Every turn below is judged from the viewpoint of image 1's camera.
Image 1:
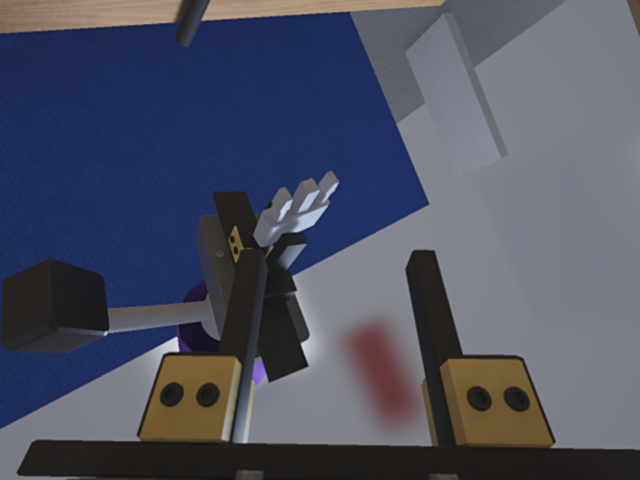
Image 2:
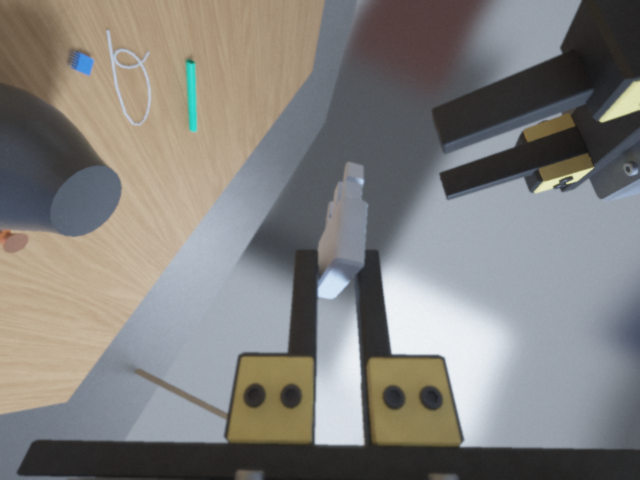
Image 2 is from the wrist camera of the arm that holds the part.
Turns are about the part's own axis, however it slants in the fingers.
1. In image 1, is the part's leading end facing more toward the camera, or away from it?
Toward

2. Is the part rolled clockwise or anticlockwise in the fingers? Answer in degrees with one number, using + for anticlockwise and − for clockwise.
13
